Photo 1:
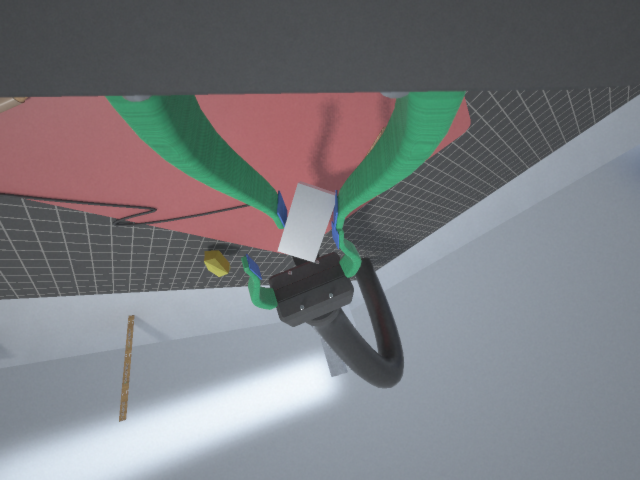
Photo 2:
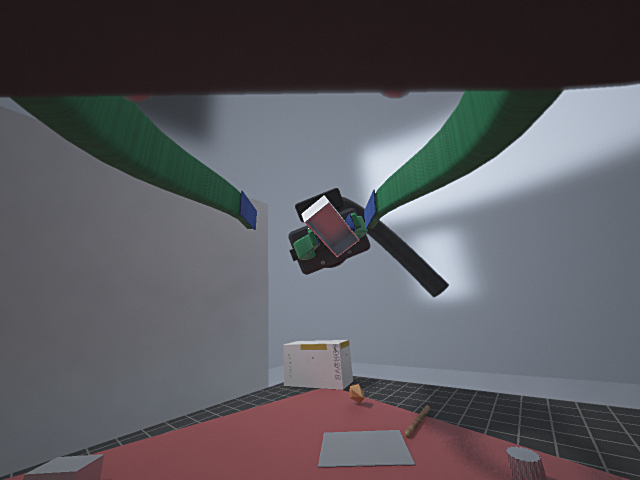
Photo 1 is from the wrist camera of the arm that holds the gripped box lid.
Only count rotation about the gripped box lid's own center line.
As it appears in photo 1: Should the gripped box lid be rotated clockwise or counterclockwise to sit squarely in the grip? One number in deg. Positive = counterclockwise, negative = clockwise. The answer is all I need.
19

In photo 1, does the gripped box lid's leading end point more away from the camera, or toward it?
Away

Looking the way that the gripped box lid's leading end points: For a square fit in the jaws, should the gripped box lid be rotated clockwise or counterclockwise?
Counterclockwise

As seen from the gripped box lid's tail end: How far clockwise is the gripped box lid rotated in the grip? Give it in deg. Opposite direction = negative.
19
